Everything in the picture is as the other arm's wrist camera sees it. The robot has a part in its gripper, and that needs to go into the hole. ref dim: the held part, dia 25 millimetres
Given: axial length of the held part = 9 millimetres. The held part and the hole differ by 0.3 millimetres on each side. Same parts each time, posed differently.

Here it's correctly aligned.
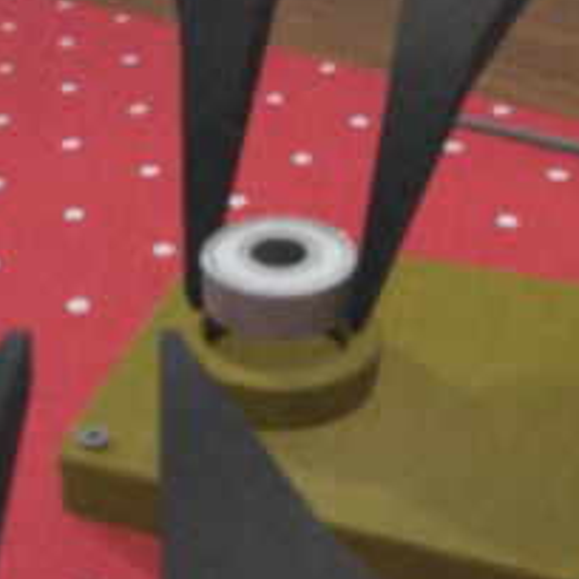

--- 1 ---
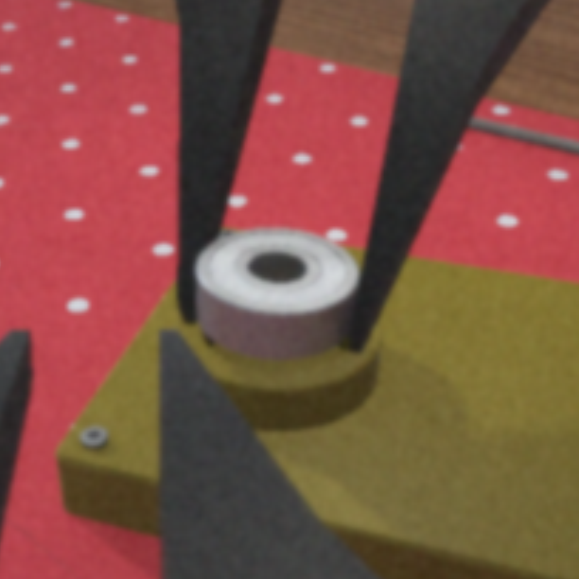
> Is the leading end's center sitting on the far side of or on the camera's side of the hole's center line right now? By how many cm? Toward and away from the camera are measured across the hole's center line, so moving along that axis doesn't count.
camera's side, 0.8 cm

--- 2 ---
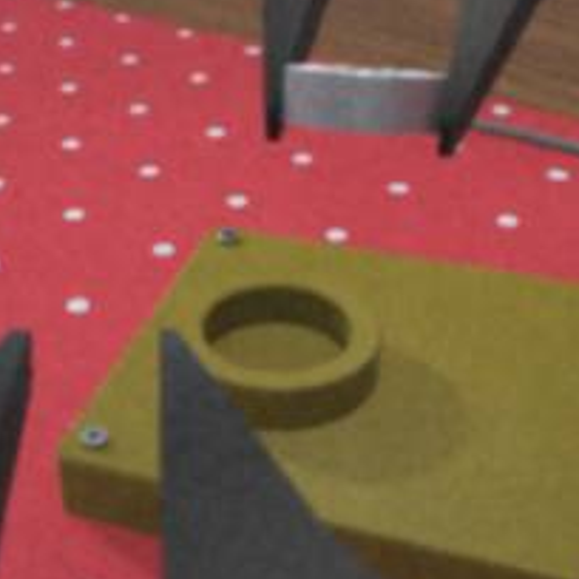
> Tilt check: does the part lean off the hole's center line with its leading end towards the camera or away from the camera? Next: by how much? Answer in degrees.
towards, 20°
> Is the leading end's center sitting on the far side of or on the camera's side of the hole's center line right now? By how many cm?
far side, 1.1 cm

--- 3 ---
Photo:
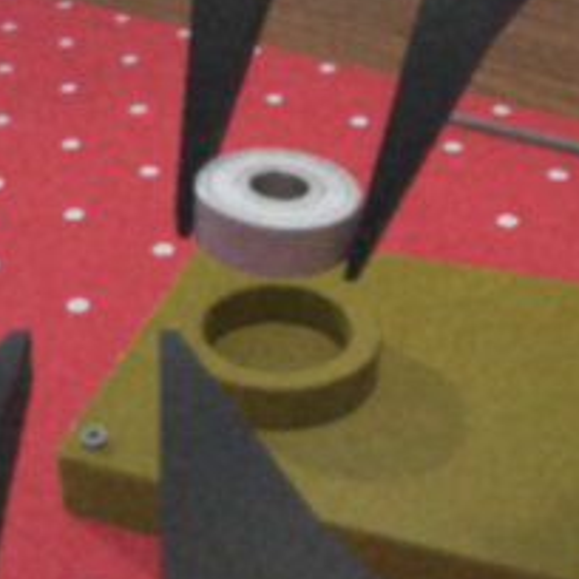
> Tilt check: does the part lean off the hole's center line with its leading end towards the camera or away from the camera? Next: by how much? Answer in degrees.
away, 1°
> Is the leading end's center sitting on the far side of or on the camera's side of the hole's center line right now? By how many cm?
camera's side, 0.3 cm

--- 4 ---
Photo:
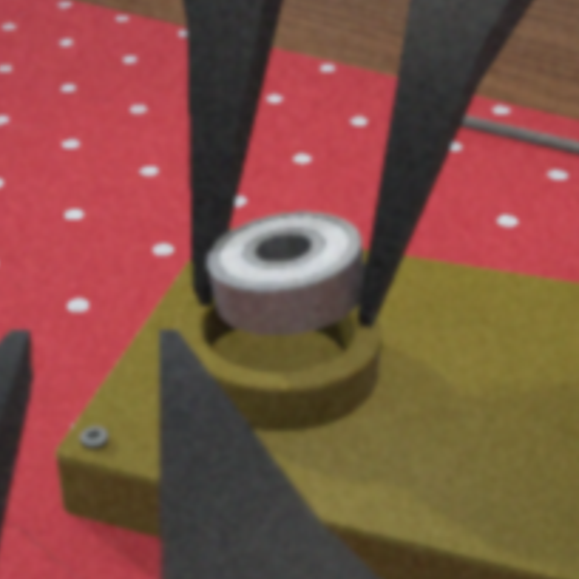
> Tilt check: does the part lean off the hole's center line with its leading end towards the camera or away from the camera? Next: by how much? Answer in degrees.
towards, 2°
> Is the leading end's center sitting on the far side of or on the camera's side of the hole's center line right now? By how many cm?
0.0 cm

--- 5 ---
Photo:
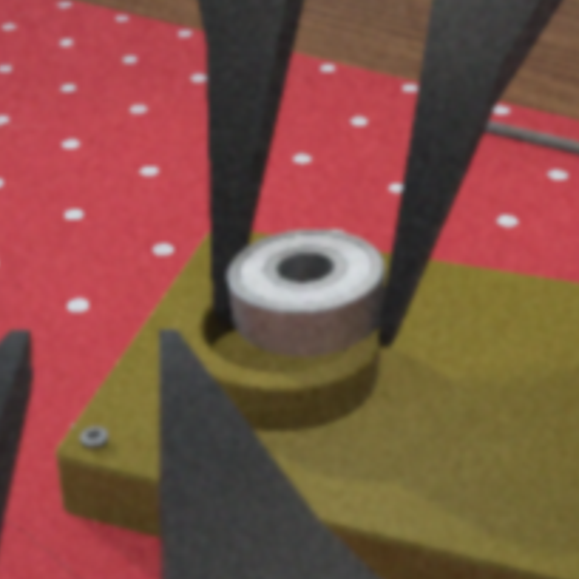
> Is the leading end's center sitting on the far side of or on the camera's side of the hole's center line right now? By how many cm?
camera's side, 0.1 cm

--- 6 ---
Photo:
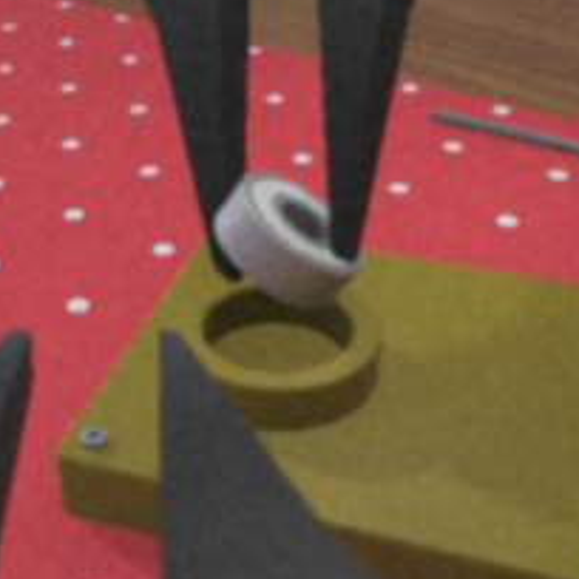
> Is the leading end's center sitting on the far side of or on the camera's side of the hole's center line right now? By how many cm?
far side, 1.0 cm

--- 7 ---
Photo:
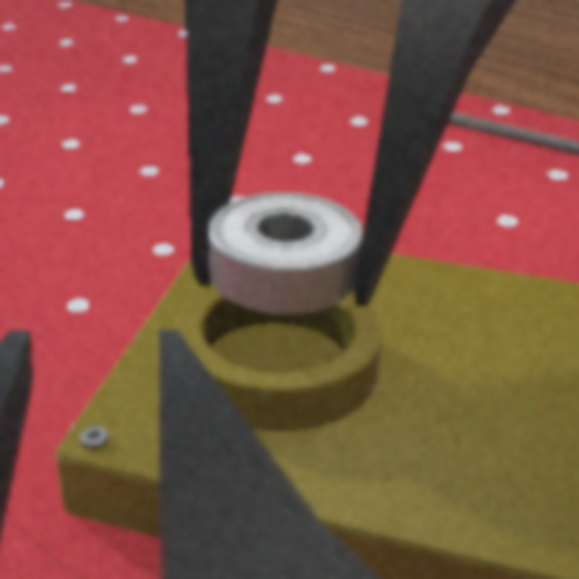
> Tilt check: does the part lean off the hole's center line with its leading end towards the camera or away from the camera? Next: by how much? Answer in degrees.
0°
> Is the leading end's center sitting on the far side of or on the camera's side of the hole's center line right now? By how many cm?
far side, 0.5 cm
